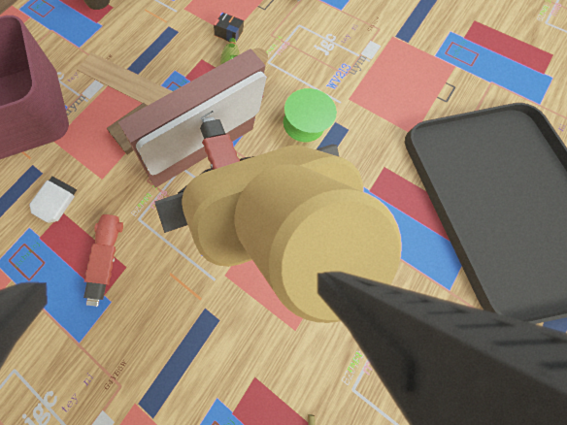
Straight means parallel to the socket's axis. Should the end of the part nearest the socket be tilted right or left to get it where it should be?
left
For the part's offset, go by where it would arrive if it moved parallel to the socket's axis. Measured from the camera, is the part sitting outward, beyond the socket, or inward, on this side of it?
Outward
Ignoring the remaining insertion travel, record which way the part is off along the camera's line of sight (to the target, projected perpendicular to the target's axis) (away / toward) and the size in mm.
Away, 4 mm
